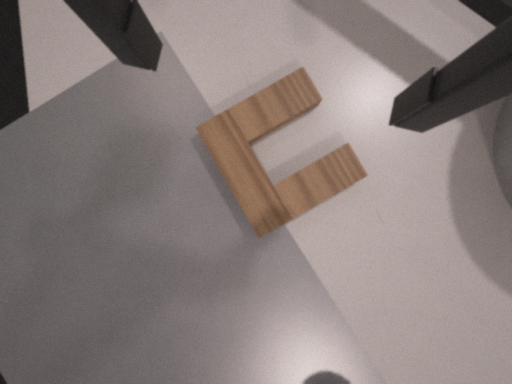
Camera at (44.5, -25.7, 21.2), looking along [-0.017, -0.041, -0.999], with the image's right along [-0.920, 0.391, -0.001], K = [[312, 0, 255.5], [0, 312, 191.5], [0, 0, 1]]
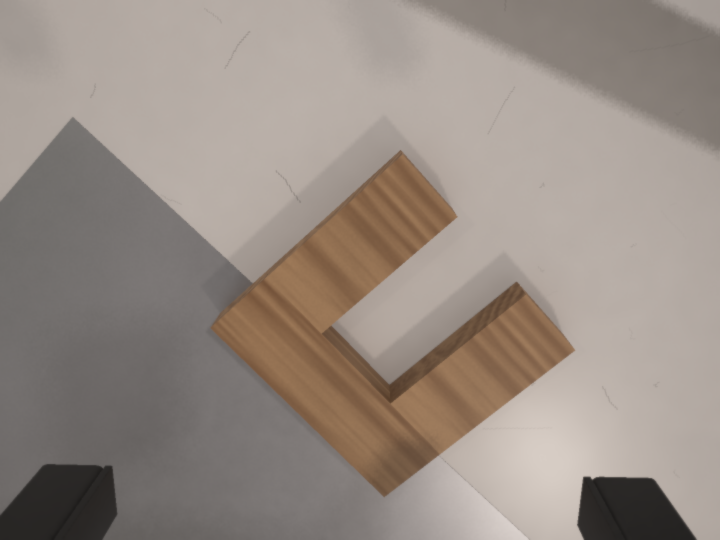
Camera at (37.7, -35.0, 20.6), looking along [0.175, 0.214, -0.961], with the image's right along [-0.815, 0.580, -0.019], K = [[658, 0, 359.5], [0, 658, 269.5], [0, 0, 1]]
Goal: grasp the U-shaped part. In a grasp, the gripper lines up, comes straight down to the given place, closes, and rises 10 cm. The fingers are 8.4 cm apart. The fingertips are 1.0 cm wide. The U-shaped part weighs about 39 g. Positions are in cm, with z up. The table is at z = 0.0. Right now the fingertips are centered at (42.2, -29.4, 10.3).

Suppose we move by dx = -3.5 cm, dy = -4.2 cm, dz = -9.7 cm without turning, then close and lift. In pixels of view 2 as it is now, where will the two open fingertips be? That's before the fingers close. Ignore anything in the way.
(232, 138) and (512, 142)

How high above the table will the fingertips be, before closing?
0.6 cm

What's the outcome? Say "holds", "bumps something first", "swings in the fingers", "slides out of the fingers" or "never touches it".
slides out of the fingers

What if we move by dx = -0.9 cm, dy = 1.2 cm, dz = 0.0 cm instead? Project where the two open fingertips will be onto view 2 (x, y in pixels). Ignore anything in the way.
(192, 511) and (653, 522)
